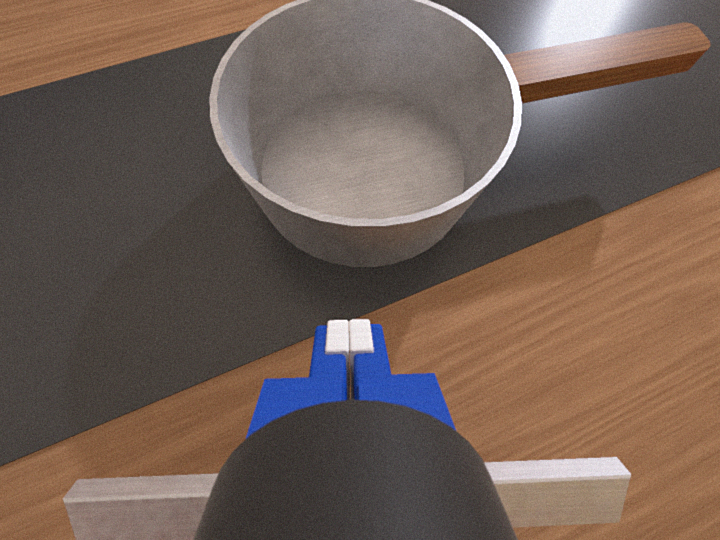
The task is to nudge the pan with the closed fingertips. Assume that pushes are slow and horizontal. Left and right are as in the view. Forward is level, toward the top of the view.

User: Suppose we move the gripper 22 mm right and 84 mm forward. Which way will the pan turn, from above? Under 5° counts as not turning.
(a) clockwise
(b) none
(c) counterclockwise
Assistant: c
